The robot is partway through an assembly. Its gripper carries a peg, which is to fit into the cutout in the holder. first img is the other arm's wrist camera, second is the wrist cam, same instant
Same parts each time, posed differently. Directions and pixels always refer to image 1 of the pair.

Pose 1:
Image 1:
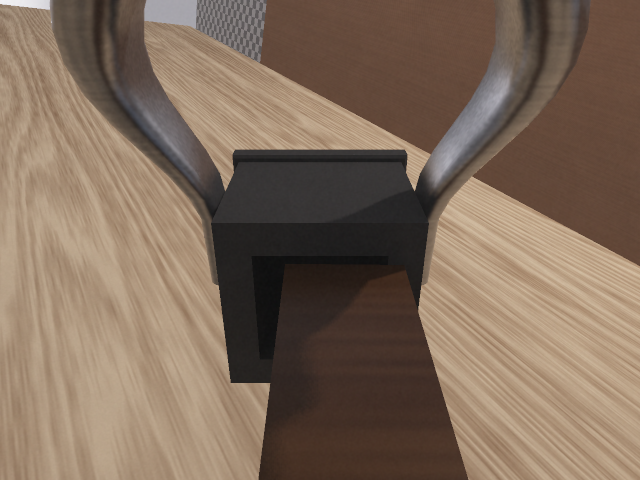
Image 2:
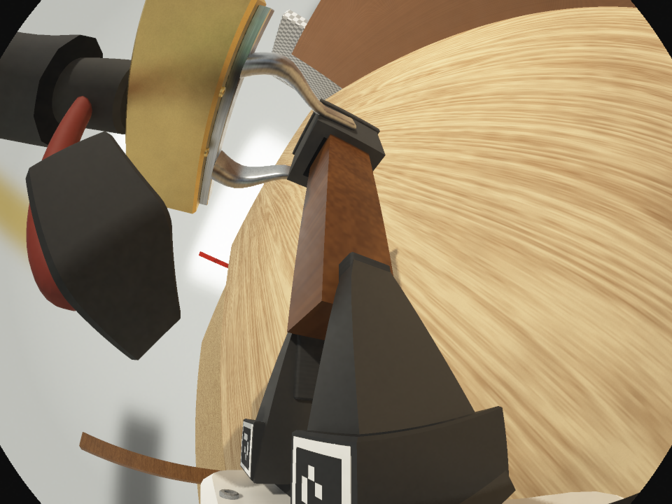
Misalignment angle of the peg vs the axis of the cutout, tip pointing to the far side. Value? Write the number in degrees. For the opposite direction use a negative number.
0
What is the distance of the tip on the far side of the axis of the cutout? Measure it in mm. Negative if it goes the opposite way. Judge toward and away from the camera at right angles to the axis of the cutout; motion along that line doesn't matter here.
0.4
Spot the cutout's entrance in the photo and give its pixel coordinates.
(319, 311)
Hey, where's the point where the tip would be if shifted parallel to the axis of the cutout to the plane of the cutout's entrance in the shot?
(342, 311)

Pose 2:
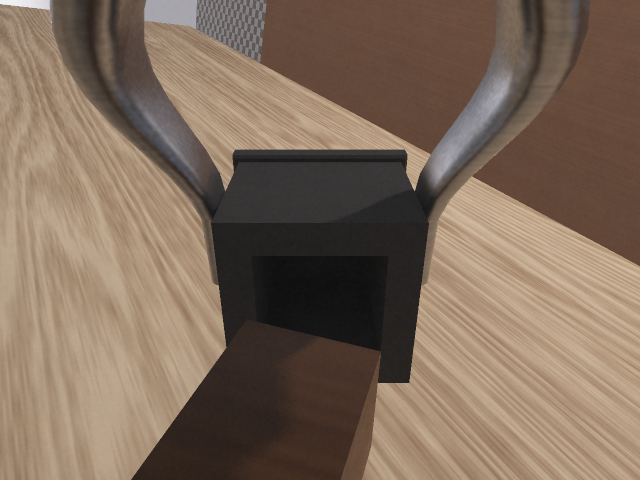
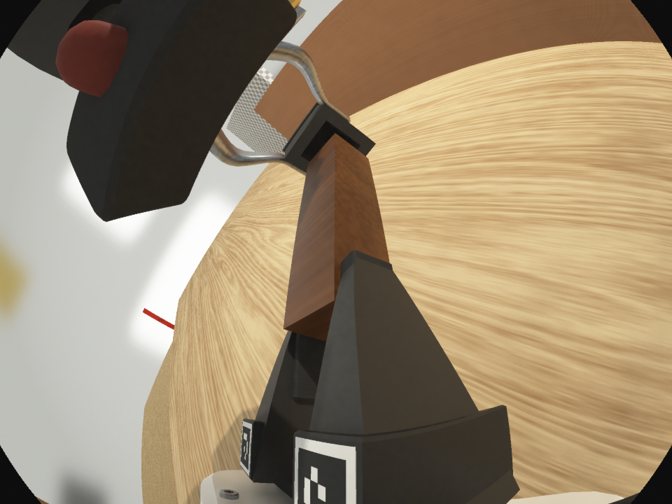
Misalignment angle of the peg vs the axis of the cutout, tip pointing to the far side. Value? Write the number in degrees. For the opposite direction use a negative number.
-2
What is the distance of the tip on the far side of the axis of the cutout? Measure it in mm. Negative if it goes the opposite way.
2.4
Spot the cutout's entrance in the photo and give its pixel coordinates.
(319, 311)
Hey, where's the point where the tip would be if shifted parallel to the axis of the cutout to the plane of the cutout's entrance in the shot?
(312, 320)
